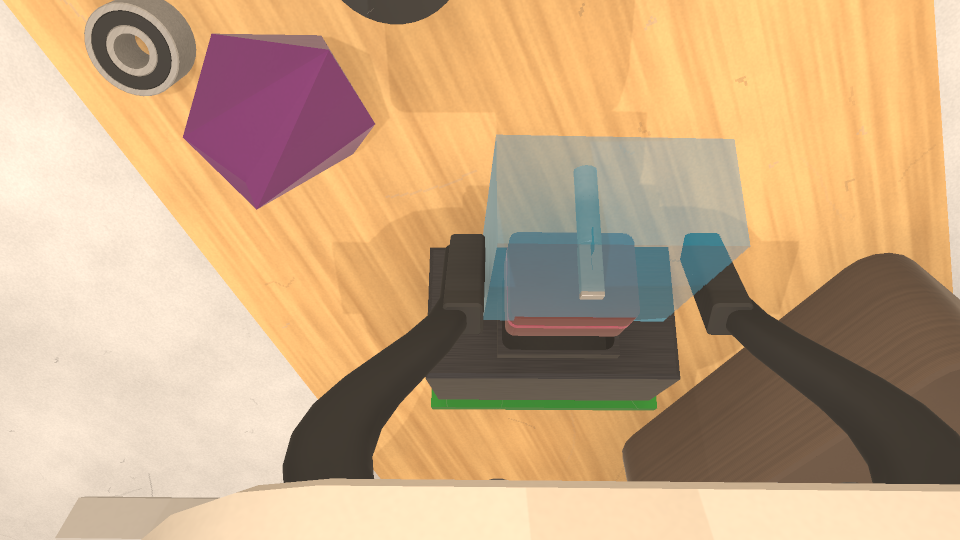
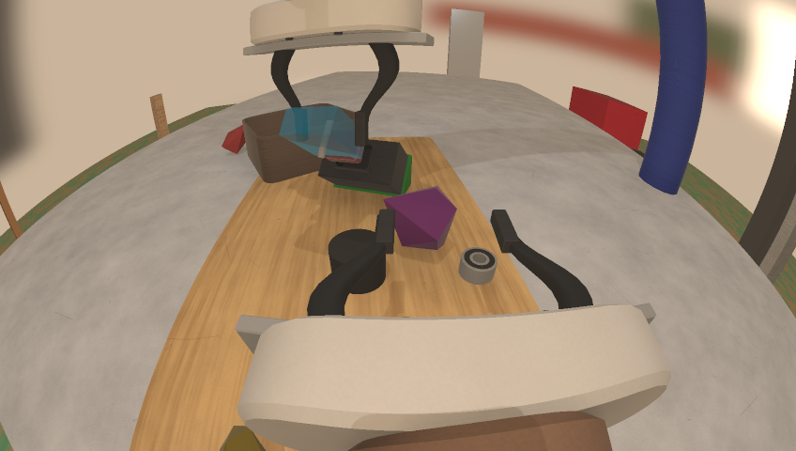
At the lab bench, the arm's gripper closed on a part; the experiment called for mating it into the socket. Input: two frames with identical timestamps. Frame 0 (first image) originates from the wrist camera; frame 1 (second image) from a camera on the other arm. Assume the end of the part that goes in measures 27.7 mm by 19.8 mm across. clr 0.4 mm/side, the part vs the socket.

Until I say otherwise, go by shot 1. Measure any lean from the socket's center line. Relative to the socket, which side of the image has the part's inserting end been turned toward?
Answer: Left
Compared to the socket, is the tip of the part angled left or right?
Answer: Left.
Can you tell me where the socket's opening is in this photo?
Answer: [557, 310]
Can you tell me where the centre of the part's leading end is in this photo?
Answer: [561, 297]
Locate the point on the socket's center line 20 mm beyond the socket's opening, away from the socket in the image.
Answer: [564, 287]
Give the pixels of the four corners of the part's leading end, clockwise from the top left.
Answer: [506, 259], [613, 260], [618, 335], [507, 335]
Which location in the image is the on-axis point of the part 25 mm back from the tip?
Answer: [580, 261]
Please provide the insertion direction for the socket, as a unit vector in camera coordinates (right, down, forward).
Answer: [0.03, 0.33, 0.94]
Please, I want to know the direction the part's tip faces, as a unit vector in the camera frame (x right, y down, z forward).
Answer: [-0.04, 0.33, 0.94]
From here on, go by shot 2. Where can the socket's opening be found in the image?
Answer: [353, 155]
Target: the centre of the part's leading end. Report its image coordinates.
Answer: [348, 150]
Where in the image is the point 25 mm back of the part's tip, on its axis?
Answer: [332, 139]
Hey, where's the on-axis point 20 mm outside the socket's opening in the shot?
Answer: [344, 147]
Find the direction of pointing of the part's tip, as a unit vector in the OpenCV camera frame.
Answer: [0.28, 0.09, 0.95]
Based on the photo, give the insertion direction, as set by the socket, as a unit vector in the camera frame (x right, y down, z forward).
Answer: [0.21, 0.08, 0.97]
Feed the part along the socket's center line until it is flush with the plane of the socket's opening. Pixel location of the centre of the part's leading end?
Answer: [353, 155]
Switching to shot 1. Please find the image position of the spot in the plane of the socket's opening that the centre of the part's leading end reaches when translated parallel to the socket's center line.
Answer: [557, 310]
